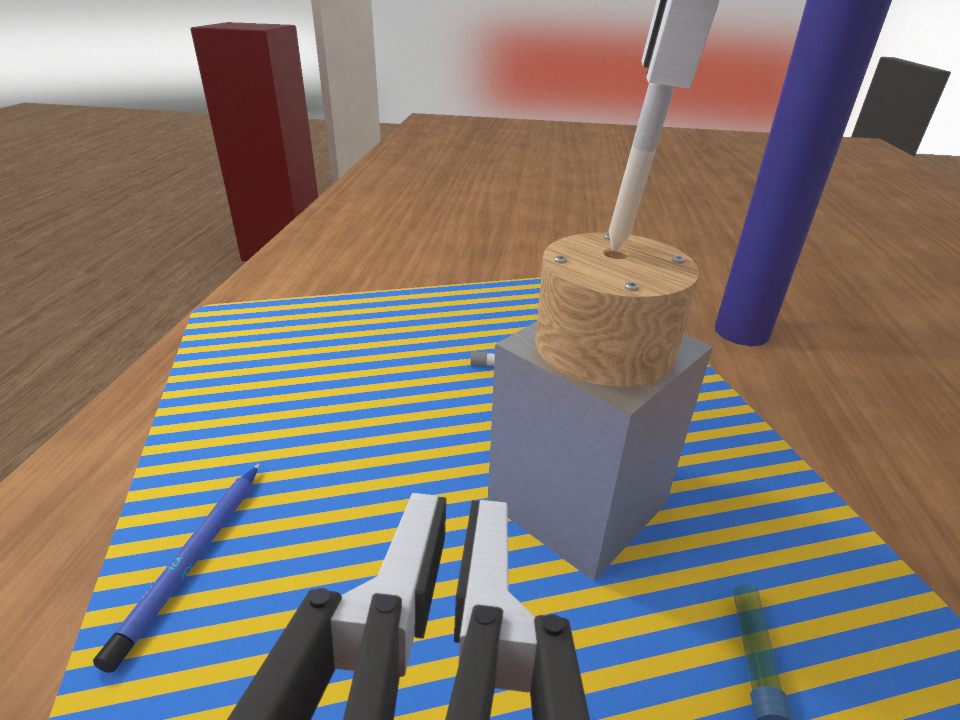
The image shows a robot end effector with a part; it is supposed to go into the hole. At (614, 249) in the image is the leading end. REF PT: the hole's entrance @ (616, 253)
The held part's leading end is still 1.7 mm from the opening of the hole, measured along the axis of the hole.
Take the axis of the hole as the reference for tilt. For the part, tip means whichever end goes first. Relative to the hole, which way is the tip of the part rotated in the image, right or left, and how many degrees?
Left, 6 degrees

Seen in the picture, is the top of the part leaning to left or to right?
right

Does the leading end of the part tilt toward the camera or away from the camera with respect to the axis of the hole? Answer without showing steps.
away
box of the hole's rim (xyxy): [604, 249, 627, 258]
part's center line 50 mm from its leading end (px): (644, 147)
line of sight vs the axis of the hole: 68°
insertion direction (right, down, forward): [-0.03, 0.83, 0.56]
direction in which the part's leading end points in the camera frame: [-0.10, 0.75, 0.65]
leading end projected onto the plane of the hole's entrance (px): (613, 253)
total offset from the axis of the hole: 1.1 mm
